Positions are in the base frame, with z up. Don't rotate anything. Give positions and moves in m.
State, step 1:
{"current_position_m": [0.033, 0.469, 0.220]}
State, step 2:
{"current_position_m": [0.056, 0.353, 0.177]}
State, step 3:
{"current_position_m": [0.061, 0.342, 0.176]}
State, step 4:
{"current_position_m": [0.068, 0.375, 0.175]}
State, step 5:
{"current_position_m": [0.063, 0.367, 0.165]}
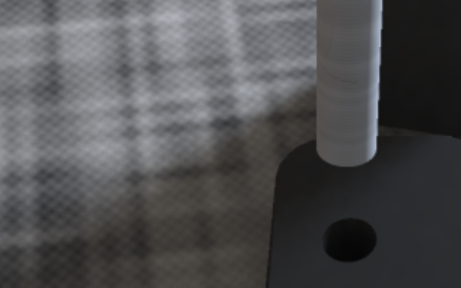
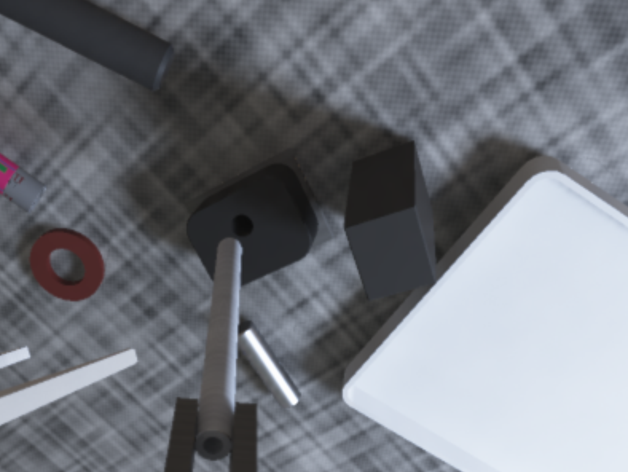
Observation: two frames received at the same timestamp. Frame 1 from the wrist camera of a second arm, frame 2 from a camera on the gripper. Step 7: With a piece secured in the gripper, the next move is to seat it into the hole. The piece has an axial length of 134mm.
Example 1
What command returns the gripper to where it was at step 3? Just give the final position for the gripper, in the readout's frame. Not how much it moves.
[0.061, 0.342, 0.176]
